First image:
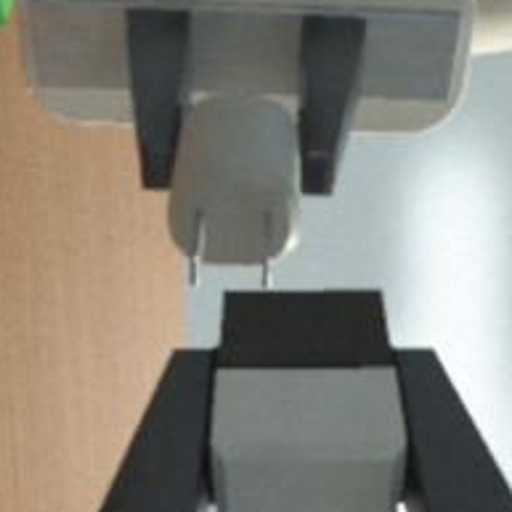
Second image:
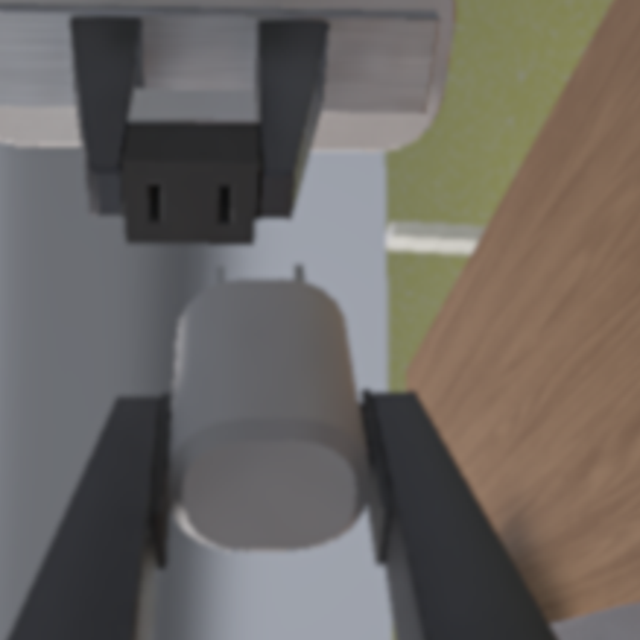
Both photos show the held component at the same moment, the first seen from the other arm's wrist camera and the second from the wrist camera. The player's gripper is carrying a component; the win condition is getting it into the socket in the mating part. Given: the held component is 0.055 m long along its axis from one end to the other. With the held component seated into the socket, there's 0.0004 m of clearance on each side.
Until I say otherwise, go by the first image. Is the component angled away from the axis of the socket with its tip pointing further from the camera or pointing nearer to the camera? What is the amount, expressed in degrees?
0°

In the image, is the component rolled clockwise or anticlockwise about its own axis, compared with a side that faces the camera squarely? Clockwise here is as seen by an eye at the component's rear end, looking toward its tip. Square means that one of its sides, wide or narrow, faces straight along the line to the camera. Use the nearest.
clockwise

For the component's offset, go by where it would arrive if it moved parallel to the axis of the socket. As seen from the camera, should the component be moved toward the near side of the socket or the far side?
near

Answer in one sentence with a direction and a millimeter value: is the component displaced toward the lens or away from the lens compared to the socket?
It is displaced 3.0 mm away from the lens.

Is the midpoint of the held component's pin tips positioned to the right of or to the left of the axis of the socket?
left

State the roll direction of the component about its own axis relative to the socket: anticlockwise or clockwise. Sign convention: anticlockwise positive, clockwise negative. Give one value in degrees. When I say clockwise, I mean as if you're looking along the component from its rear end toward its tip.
3

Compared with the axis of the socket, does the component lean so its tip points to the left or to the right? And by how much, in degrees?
0°

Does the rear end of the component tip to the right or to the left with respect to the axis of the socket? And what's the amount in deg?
0°
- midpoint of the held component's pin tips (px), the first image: [230, 272]
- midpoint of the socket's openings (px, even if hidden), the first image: [302, 333]
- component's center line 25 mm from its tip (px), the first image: [235, 204]
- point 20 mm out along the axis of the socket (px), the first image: [299, 266]
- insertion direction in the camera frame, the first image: [0.00, 0.63, -0.77]
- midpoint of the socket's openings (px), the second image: [190, 204]
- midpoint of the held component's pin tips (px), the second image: [259, 280]
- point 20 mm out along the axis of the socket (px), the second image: [186, 258]
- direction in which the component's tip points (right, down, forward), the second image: [0.01, -0.63, 0.78]
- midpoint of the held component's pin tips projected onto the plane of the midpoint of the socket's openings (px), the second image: [256, 218]
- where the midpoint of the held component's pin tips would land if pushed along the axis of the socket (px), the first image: [224, 347]

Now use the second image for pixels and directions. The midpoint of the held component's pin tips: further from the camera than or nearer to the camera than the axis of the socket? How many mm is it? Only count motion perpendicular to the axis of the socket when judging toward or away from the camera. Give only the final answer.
further, 2.8 mm

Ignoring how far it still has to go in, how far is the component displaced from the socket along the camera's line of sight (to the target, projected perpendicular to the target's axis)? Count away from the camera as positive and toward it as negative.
+2.8 mm
